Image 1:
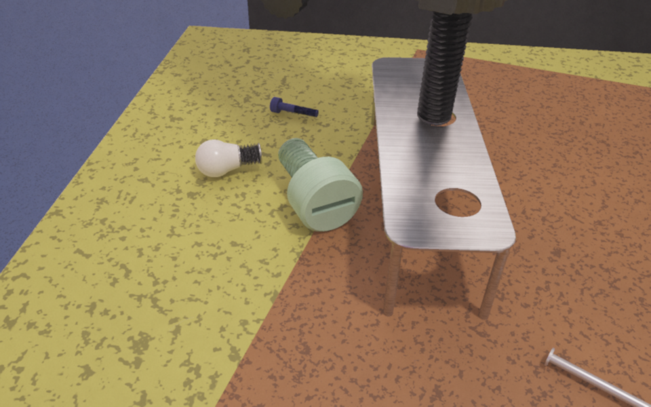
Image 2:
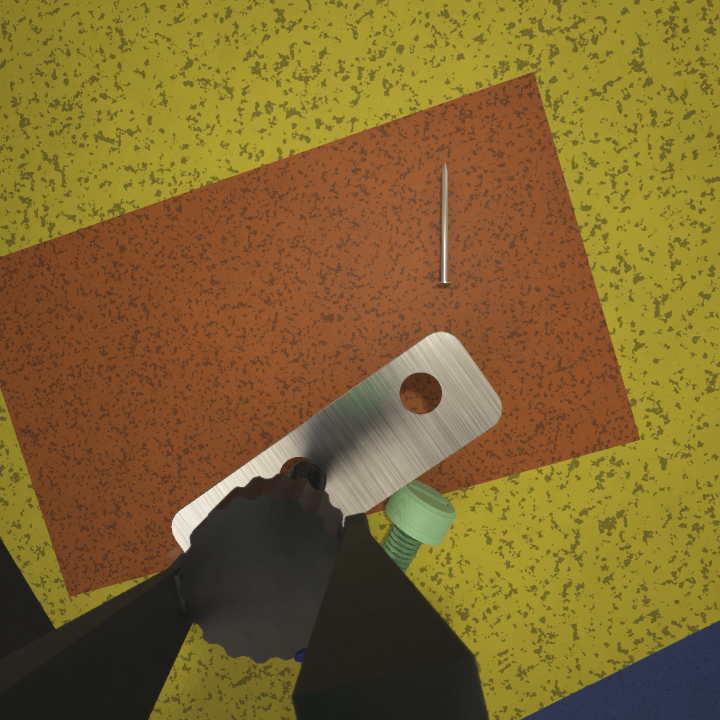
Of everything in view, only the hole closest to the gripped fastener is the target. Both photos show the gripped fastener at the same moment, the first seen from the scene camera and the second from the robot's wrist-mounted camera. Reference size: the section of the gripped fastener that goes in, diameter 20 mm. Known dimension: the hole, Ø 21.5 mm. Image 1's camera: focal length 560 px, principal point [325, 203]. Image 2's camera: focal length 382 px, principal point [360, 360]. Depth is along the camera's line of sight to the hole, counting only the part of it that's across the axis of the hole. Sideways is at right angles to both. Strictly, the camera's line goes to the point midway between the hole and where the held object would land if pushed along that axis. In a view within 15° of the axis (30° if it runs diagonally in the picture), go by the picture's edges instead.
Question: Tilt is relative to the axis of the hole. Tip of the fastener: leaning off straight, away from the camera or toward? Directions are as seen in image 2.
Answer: Away
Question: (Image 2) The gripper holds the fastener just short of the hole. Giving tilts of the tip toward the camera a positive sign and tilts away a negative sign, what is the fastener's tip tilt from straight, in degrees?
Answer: -3°
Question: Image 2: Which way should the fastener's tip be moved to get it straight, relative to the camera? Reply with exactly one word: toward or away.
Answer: toward
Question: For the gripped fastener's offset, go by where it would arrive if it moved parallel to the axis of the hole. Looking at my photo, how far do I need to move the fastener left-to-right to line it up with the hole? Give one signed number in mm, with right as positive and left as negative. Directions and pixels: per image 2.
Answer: -4.3 mm
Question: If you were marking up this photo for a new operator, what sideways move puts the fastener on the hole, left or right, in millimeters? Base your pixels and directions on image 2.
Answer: Left, 4.3 mm
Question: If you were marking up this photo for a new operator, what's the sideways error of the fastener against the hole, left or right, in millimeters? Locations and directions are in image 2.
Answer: Right, 4.3 mm
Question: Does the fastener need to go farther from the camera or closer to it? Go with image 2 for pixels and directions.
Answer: Farther from the camera, by 2.7 mm.
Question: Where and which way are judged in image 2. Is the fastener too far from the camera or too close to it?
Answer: Too close to the camera, by 2.7 mm.
